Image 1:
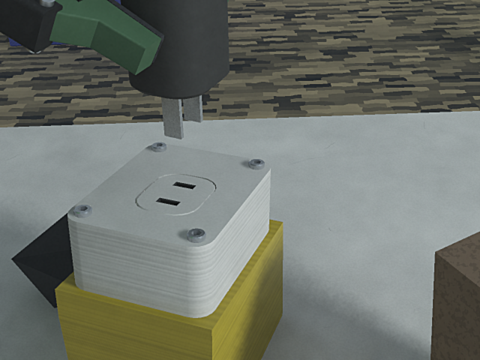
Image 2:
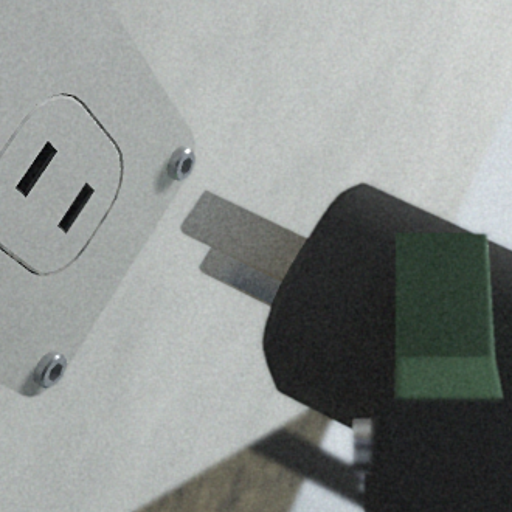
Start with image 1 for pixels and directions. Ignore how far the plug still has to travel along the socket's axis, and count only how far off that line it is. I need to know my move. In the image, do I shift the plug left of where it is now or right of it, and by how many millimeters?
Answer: Left of it, 3.3 mm

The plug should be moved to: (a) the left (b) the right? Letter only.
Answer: a

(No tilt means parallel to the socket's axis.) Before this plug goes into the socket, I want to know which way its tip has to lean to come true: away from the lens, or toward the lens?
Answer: Toward the lens

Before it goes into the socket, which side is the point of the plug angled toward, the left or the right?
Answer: It's angled toward the right.

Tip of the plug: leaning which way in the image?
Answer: Right

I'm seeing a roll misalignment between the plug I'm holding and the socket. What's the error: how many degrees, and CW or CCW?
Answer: 5.0° CW
